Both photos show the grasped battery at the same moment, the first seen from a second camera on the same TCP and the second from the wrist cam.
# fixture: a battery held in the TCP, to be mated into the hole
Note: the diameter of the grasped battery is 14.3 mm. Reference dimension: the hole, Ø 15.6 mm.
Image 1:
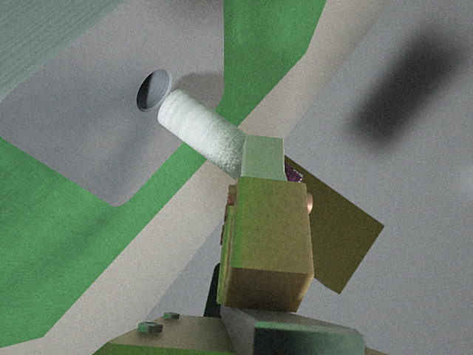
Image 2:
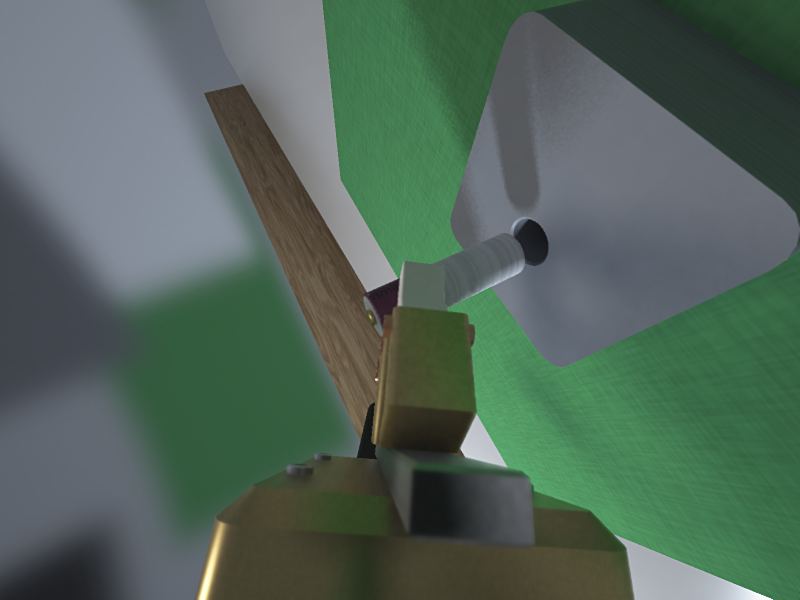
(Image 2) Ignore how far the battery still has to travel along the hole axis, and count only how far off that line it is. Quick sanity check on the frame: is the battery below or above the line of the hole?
Below
